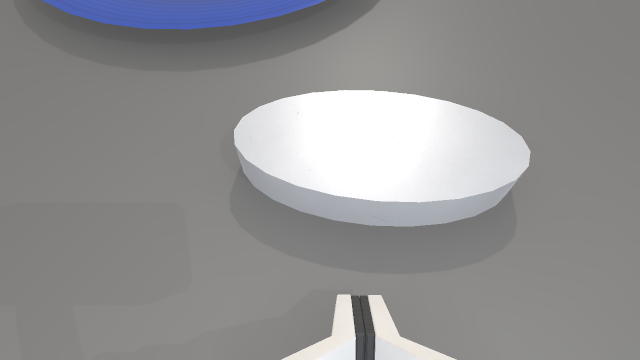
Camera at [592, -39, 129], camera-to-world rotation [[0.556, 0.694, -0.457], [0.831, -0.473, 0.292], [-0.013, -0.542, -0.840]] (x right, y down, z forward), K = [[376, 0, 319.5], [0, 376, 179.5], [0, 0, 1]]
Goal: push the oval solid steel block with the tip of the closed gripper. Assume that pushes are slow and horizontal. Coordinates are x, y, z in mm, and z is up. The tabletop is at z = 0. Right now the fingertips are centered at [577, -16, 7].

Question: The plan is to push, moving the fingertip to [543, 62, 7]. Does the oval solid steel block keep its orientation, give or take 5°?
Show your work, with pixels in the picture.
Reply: The push goes from [358, 323] to [461, 142].
In the picture, it goes mostly up.
The center of mass is at [375, 155].
The push's line passes right of the center of mass.
Pushing up, right of the center of mass, turns it counterclockwise.
Answer: No.
